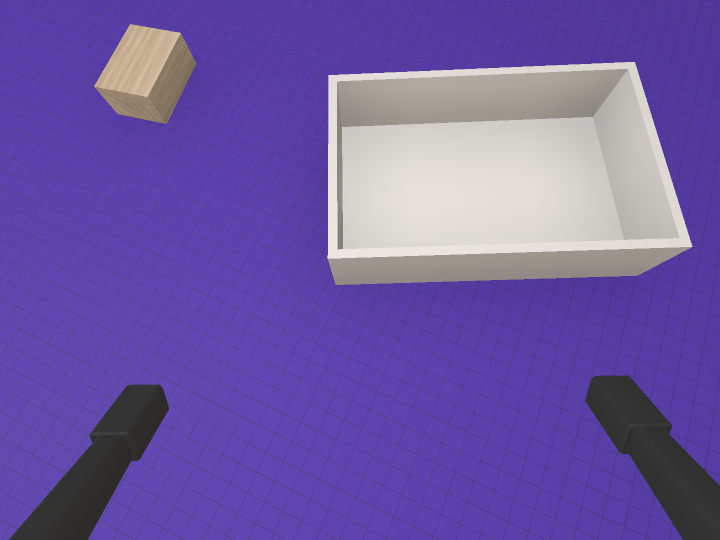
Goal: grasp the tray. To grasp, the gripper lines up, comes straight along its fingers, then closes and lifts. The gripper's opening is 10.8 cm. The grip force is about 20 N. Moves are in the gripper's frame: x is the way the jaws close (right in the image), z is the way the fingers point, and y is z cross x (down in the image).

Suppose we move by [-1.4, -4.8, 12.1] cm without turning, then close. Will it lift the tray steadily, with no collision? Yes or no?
Yes
